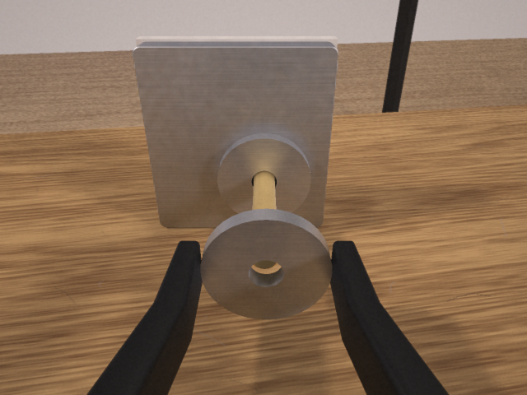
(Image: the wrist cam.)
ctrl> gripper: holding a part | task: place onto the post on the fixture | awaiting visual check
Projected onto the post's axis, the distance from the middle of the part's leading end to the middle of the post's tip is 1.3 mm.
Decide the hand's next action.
It's lined up and straight, so slide it straight on.
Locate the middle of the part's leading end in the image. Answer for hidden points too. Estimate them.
(266, 261)
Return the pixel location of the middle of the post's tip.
(264, 259)
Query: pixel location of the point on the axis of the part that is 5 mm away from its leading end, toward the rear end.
(266, 271)
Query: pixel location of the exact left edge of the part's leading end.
(203, 261)
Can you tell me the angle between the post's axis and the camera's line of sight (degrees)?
40.2 deg
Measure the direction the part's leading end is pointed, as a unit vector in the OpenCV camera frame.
[0.01, -0.52, 0.85]
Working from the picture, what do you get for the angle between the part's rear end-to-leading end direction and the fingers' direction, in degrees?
0.4 deg
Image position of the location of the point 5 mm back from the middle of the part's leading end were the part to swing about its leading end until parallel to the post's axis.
(266, 271)
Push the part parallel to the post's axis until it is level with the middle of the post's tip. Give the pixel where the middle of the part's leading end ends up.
(266, 258)
